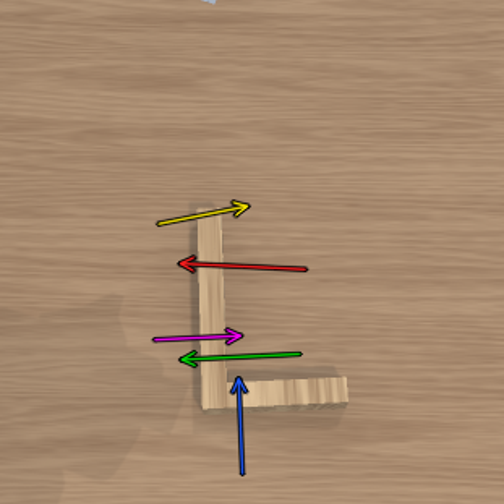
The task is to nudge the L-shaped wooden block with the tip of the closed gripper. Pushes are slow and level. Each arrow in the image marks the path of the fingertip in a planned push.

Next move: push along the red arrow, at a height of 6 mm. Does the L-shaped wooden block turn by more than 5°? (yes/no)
yes
